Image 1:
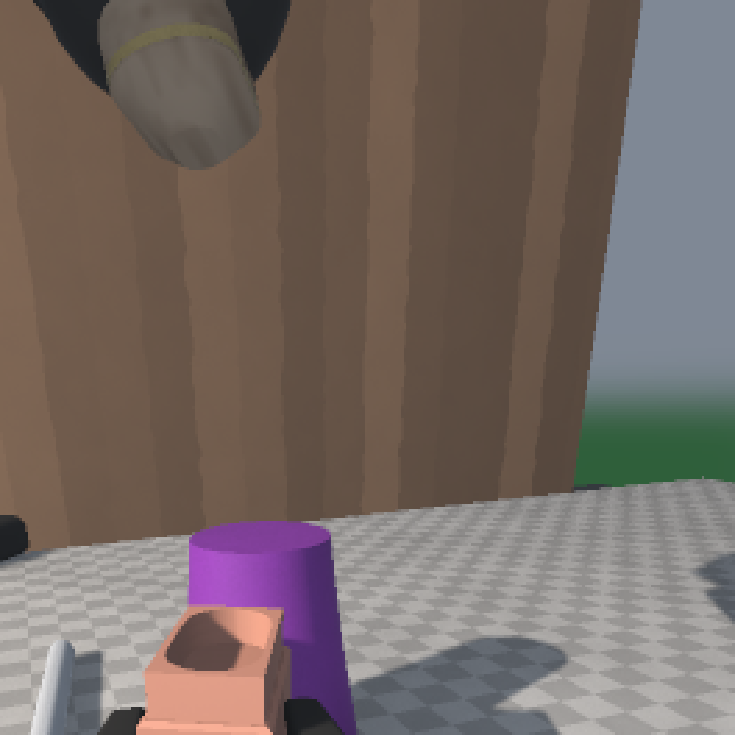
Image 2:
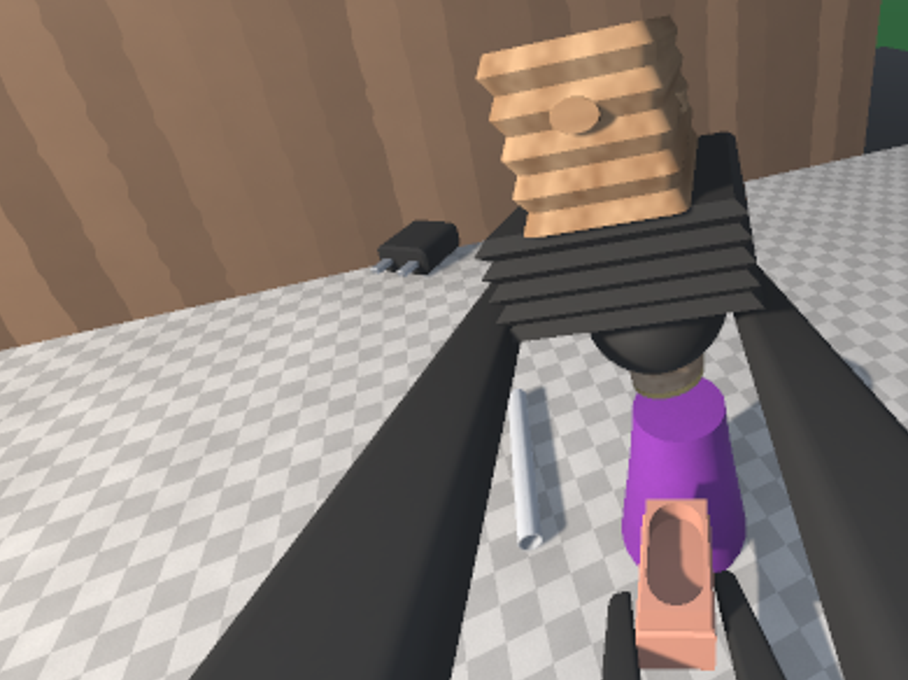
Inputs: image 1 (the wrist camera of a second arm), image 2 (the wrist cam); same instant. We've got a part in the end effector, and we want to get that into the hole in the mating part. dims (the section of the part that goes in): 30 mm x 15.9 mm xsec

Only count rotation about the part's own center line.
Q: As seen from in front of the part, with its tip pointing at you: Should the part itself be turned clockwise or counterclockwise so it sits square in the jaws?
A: Clockwise
